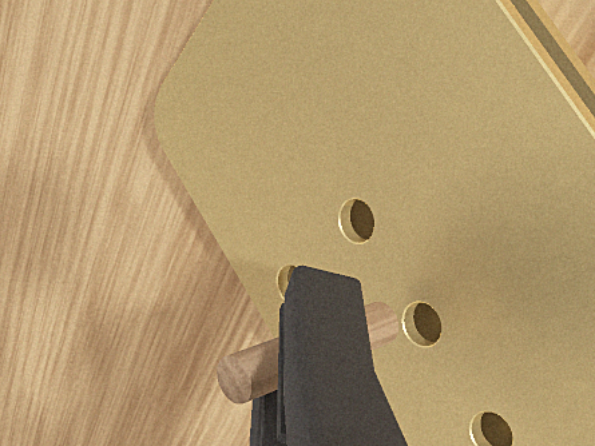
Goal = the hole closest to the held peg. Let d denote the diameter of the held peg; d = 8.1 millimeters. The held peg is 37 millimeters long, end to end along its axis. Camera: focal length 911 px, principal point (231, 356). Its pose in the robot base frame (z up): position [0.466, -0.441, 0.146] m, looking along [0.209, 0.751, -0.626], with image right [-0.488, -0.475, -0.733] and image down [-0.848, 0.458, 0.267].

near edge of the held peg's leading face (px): (396, 316)
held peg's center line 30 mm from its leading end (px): (265, 367)

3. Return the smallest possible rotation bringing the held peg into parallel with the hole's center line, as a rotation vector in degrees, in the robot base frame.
[0, 0, 0]

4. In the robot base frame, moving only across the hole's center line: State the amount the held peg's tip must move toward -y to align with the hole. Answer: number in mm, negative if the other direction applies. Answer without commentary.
1

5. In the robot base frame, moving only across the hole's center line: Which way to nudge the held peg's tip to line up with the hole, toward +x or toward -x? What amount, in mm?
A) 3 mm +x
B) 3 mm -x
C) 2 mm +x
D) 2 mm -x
B
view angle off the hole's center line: 40 degrees
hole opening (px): (421, 324)

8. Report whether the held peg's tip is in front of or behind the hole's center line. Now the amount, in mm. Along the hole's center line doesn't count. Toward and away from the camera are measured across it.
behind, 2 mm

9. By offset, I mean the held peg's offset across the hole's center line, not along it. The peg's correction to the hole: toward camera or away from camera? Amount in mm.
Toward camera, 2 mm.
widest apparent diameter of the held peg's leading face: 44 px
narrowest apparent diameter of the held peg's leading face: 33 px
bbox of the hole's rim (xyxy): [403, 302, 440, 346]
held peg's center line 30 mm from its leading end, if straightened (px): (265, 367)

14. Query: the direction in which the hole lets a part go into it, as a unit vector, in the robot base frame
[0.00, 0.00, -1.00]
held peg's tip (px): (381, 322)
